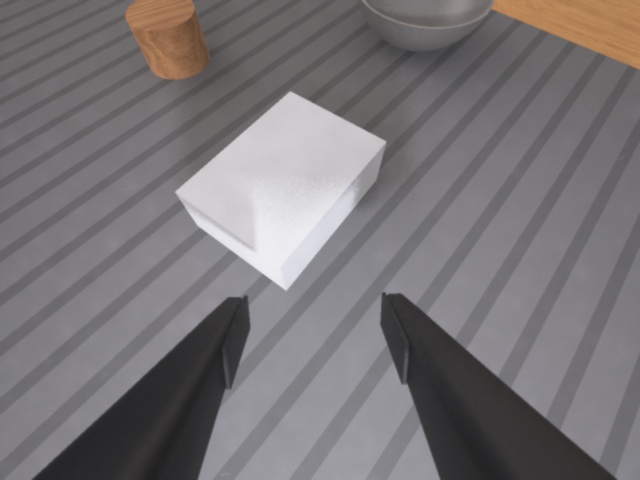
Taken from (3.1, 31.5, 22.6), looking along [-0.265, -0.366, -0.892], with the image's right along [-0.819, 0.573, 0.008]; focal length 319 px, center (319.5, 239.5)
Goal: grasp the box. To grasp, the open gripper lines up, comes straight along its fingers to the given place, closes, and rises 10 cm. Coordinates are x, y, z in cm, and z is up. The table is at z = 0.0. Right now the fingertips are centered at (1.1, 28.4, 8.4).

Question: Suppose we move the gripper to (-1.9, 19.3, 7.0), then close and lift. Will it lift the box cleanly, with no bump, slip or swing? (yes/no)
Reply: no

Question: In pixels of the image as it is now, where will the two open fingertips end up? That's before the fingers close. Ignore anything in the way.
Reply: (223, 168) and (318, 166)

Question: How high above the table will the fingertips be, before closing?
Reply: 7.0 cm

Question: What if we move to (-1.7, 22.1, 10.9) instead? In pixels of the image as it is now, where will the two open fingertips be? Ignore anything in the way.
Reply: (225, 154) and (350, 152)

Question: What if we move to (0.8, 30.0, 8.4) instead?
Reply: (272, 338) and (408, 335)

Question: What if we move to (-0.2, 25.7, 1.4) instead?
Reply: (265, 293) and (351, 292)

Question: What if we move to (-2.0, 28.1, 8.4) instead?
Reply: (303, 268) and (426, 266)

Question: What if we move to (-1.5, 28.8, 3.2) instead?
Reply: (305, 314) and (401, 312)

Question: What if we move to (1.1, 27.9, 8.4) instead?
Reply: (243, 301) and (372, 298)

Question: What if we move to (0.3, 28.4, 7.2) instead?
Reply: (267, 308) and (388, 305)

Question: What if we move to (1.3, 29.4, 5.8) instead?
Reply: (263, 341) and (379, 338)
